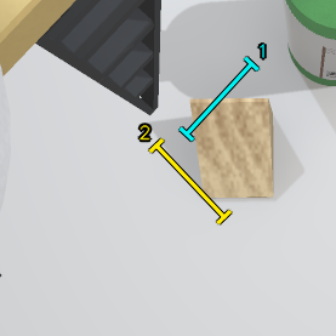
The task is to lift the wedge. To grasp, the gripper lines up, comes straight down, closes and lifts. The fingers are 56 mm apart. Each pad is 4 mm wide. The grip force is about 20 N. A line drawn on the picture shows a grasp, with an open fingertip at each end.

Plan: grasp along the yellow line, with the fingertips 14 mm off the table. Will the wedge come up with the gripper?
No
